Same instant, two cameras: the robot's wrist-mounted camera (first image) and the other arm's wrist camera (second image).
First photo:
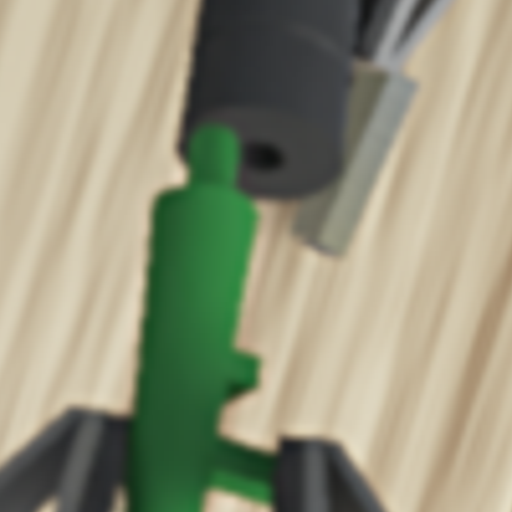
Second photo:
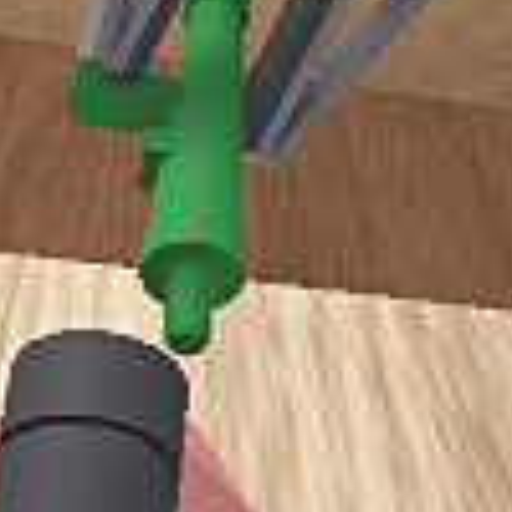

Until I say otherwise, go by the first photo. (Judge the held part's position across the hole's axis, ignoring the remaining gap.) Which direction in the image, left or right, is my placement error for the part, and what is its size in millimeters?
Left, 4.4 mm
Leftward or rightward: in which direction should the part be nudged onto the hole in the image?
Rightward
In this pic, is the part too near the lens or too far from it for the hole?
Too near
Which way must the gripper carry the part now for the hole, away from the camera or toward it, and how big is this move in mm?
Away from the camera, 7.3 mm.
